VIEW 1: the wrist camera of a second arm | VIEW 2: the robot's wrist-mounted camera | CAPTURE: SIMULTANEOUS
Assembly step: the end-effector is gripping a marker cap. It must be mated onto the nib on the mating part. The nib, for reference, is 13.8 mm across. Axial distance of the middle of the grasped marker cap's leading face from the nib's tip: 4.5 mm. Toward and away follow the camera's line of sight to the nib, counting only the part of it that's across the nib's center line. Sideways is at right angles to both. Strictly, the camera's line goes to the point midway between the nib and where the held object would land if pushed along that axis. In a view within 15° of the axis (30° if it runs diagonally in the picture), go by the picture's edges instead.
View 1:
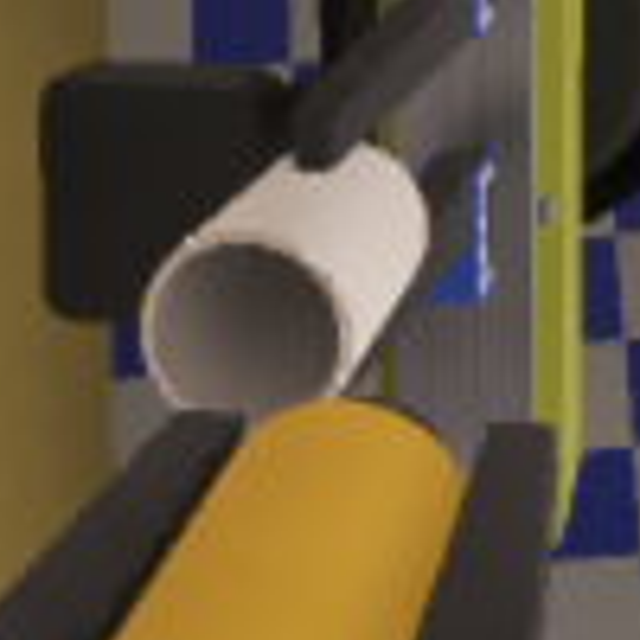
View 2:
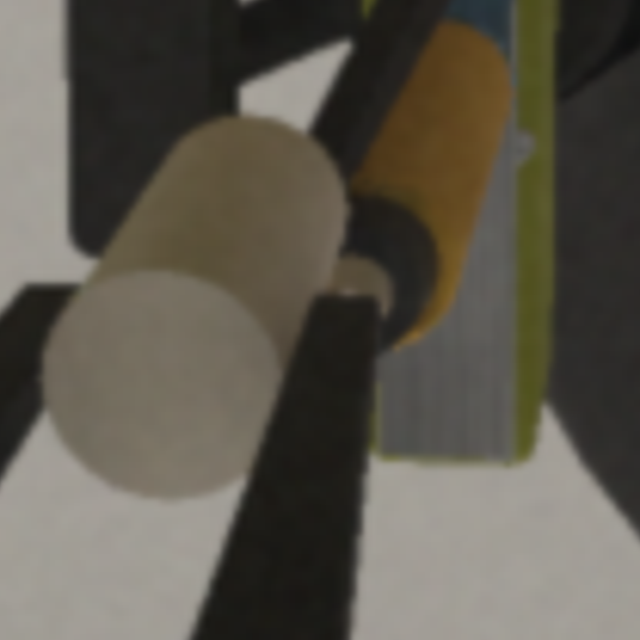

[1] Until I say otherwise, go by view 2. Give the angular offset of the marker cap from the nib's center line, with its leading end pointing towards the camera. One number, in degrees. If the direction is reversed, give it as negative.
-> -1
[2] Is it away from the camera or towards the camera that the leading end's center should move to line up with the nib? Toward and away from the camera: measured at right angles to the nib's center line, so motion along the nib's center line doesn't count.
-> away
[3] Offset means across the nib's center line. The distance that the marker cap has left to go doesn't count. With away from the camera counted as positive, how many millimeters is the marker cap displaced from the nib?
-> -6 mm
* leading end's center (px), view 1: (245, 336)
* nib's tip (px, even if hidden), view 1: (378, 452)
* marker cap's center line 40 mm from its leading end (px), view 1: (327, 240)
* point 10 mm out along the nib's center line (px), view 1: (396, 413)
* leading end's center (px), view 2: (251, 207)
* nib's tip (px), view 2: (344, 313)
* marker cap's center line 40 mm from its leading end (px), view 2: (178, 353)
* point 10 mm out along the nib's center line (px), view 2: (328, 349)
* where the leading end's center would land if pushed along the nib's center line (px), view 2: (259, 194)
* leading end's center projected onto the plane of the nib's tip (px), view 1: (233, 351)
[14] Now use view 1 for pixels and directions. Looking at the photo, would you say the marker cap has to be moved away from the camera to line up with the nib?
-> Yes
